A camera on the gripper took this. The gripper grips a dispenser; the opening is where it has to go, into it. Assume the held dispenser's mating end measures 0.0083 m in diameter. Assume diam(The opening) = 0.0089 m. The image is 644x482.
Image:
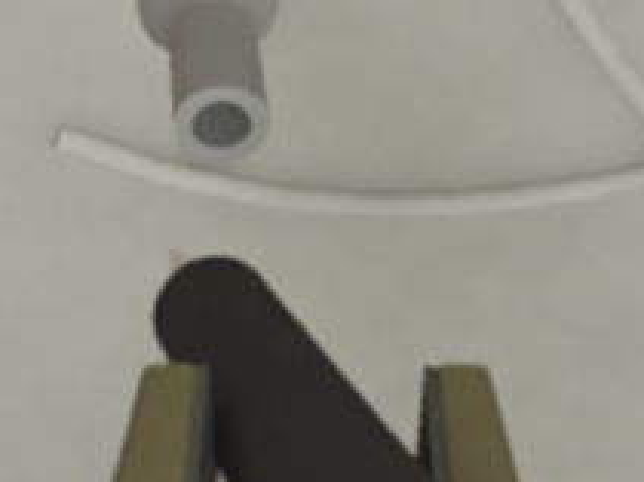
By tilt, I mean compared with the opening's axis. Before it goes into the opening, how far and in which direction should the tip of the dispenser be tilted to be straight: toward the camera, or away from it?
29° toward the camera

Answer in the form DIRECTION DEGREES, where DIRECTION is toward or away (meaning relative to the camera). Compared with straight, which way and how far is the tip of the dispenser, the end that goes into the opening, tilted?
away 29

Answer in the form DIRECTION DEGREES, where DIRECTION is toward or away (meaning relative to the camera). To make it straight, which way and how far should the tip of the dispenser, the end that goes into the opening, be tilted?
toward 29

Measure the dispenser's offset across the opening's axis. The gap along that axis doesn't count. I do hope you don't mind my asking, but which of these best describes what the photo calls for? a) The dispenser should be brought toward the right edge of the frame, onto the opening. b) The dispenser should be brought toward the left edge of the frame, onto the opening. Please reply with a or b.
a

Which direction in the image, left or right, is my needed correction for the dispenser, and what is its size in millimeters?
Right, 8 mm

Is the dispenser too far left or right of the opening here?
left

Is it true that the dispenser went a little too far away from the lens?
No

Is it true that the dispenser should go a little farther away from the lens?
Yes

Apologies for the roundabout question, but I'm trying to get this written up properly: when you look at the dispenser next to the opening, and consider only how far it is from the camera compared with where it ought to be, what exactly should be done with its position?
Move it farther from the camera

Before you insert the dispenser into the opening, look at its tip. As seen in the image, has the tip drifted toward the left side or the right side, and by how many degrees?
The left side, 10 degrees

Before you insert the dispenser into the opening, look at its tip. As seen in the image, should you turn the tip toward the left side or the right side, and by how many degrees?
The right side, 10 degrees
